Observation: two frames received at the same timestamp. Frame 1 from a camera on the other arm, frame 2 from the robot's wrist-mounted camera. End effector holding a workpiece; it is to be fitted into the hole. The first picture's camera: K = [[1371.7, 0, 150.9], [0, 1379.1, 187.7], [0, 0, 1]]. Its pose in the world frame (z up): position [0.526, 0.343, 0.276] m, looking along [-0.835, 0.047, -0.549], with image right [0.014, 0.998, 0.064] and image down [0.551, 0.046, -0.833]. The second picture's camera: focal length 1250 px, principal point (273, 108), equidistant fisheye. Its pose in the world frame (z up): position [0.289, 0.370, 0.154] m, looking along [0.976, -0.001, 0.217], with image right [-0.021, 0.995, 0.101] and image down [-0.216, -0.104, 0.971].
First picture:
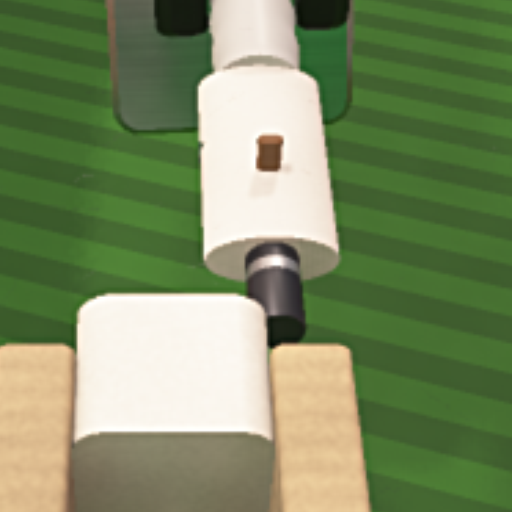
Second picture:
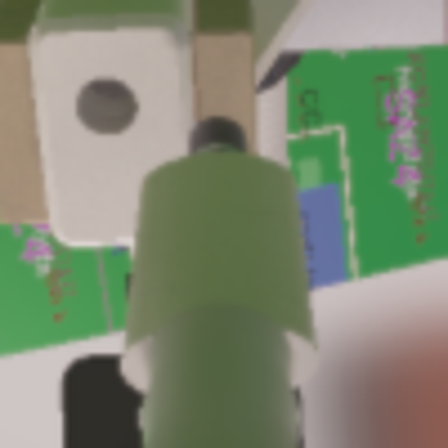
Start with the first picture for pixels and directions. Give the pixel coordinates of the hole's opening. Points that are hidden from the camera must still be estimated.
(163, 403)
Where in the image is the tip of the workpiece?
(277, 332)
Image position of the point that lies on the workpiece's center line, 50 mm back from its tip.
(253, 31)
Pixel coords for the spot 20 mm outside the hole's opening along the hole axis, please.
(162, 255)
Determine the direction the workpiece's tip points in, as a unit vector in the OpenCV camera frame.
[0.00, 0.71, -0.70]
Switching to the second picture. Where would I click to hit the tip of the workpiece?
(218, 141)
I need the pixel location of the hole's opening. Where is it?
(106, 106)
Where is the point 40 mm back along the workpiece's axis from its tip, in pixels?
(219, 376)
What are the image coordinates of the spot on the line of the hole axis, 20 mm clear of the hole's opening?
(90, 194)
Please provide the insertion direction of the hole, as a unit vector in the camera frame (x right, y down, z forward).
[-0.04, -0.41, 0.91]
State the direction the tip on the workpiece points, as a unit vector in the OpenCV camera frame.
[-0.04, -0.41, 0.91]
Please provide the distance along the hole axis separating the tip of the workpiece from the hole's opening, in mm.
8.6 mm
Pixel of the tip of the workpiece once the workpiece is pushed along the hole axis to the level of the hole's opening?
(217, 107)
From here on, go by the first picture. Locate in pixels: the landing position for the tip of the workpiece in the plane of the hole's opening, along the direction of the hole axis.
(283, 399)
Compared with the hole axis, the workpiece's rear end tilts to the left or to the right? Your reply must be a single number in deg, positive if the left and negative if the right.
0
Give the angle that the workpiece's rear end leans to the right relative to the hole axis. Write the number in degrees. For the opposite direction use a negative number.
0
